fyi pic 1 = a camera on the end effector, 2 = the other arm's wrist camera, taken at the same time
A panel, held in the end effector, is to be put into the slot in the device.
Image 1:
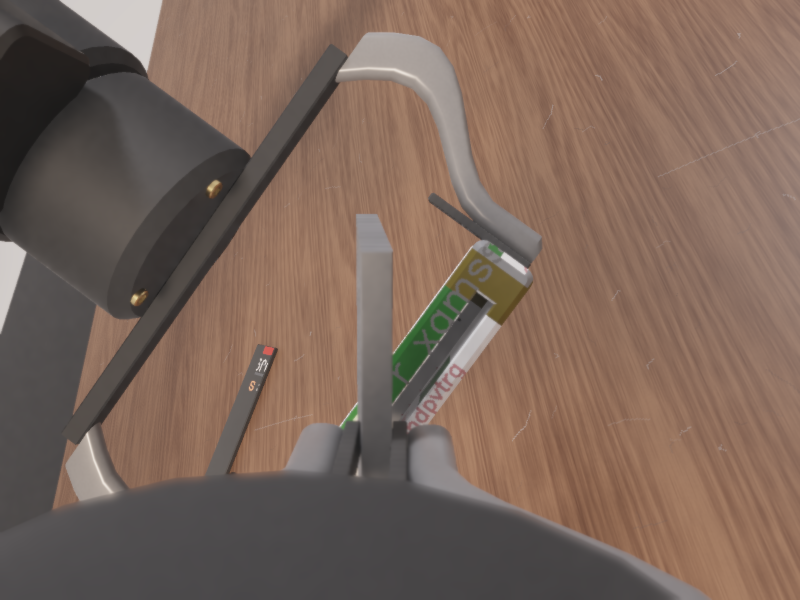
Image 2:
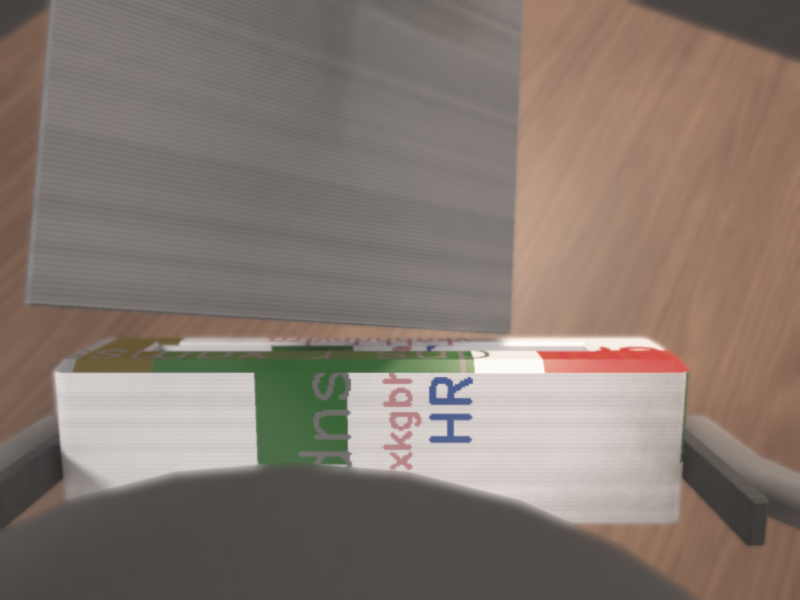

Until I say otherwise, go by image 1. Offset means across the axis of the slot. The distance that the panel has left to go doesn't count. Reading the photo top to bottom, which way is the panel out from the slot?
Toward the top
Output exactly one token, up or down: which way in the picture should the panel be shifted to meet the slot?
down
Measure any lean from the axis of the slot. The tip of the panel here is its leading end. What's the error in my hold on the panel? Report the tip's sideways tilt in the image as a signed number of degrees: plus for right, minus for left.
-8.8°
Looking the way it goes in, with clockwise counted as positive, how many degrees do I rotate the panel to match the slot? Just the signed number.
+35.6
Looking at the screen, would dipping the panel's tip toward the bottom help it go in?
Yes
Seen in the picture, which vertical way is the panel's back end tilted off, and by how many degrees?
Down, 9.7°
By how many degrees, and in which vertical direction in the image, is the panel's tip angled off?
9.7° up
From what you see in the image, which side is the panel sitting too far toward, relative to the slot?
The left
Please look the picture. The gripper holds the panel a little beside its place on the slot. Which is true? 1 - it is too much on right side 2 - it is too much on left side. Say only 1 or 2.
2
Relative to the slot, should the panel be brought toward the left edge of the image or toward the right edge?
It should be brought toward the right edge.
